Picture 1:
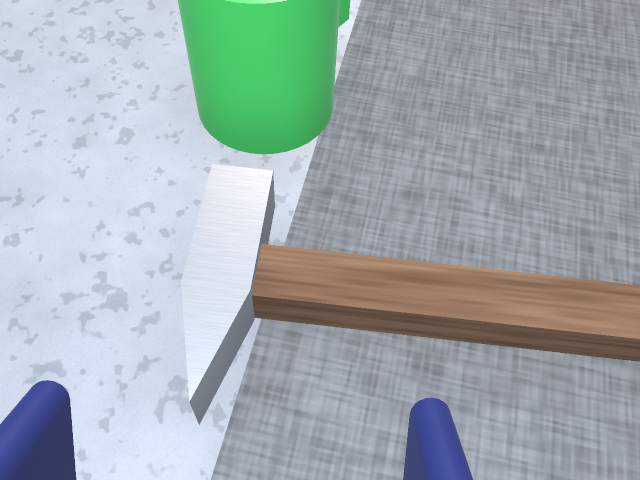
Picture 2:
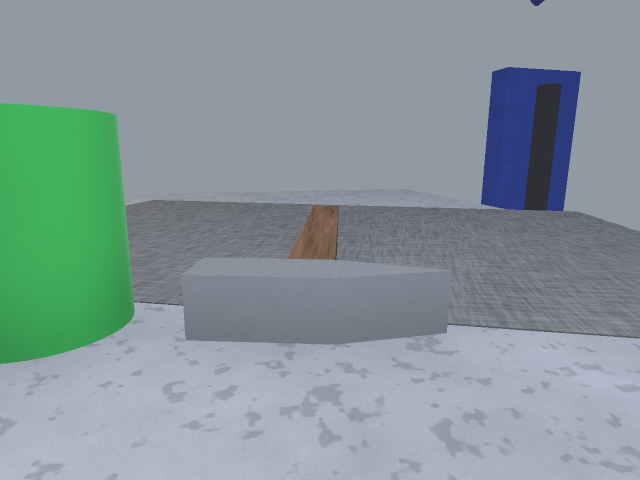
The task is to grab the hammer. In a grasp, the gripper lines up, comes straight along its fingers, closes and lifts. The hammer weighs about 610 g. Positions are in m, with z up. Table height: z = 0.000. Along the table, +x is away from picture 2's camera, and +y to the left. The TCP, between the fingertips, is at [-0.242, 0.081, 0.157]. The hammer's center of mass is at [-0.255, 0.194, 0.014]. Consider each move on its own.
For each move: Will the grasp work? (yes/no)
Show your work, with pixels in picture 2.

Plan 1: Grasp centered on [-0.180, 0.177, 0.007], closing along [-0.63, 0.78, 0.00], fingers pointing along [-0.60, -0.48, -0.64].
Open fingertips: [299, 266] and [358, 254]
Their height above the table: 0.007 m
Way in: a finger hits the hammer at [332, 227].
Answer: no

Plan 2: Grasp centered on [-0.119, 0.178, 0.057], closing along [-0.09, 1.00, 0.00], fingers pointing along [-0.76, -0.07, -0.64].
Open fingertips: [295, 177] and [360, 177]
Their height above the table: 0.057 m
Way in: clear.
Between the pads: nothing. They close 0.036 m to the side of it.
Answer: no
